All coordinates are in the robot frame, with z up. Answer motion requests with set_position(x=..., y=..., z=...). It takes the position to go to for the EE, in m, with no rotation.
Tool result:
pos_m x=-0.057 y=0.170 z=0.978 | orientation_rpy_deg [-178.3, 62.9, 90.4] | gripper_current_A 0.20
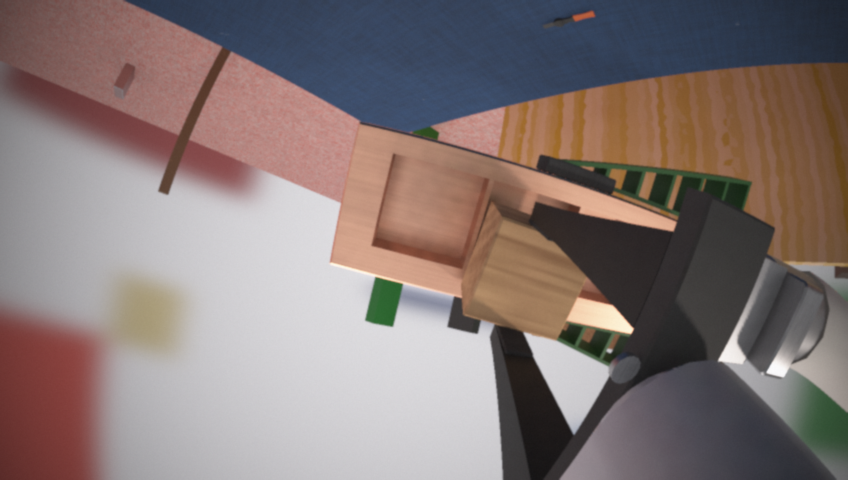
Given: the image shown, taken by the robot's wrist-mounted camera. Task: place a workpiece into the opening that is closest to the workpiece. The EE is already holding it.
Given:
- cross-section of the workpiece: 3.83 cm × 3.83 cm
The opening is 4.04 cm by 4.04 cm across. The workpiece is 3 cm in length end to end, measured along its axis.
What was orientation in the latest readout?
[-178.3, 62.9, 90.4]
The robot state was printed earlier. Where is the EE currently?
x=-0.057 y=0.170 z=0.978
